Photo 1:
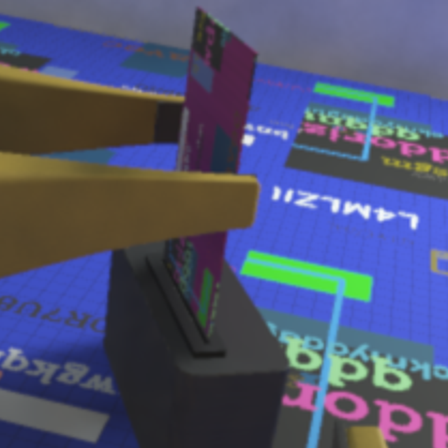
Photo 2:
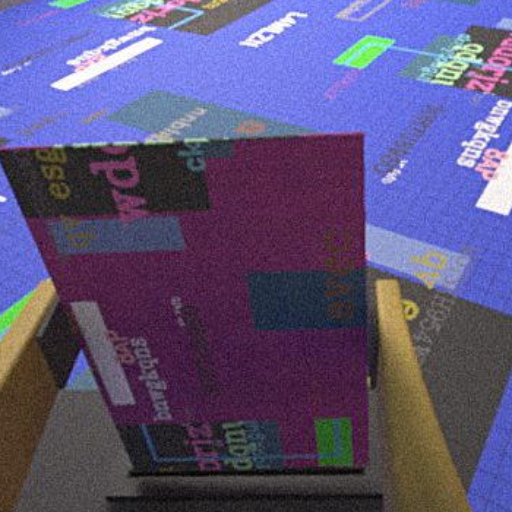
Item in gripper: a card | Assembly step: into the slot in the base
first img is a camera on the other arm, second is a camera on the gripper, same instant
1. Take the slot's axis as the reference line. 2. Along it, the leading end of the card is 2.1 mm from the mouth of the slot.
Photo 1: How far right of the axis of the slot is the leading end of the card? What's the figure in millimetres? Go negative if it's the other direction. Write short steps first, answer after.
Bottom at (185, 294), slot at (183, 297)
Gap along the axis ≈ 2.1 mm
Pushed straight in, it lands at (184, 299)
Its miss has a component of 1.8 px right
Scale that way ≈ 3.05 px/mm
Offset = 1.8 / 3.05 = 0.6 mm
So: 0.6
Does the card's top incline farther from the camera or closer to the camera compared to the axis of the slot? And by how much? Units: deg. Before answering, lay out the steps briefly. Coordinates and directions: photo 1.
Bottom at (185, 294)
50 mm back along its center line: (206, 148)
If it were straight, that would be at (205, 150)
The difference has a component of 2.0 px farther from the camera
At about 1.18 px/mm, that's 2.0 / 1.18 = 1.7 mm
Its top leans asin(1.7 / 50) = 2° that way, so its bottom points closer to the camera
So: farther, 2°
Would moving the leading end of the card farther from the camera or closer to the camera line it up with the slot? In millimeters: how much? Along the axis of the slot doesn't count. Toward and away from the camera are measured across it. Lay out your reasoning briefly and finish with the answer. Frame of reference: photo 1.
Photo 1: bottom at (185, 294), slot at (183, 297)
Photo 2: bottom at (251, 467), slot at (246, 472)
Let g be the gap along the axis, d the offset away from photo 1's camera, and s the offset to the right in photo 1
s ≈ 0.6 mm
In photo 1 it looks 1.1 mm out along the axis: 0.87 g + 0.49 d = 1.1
In photo 2 it looks 1.4 mm across the axis (right is positive): -0.81 d + 0.59 s = 1.4
Solving: g = 2.0 mm, d = -1.3 mm
So: farther, 1.3 mm
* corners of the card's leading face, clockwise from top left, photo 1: (164, 259), (166, 259), (209, 334), (206, 335)
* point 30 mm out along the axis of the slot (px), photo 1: (194, 214)
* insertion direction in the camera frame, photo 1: [-0.13, 0.86, 0.50]
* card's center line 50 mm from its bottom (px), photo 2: (217, 314)
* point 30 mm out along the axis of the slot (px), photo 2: (231, 393)
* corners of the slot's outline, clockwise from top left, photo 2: (134, 470), (359, 468), (359, 473), (133, 476)
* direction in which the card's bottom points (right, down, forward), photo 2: [0.05, 0.81, 0.58]
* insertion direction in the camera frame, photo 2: [0.02, 0.80, 0.60]
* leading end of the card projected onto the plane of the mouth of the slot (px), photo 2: (252, 471)
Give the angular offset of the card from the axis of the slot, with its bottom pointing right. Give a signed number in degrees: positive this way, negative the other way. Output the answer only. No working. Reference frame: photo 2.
1
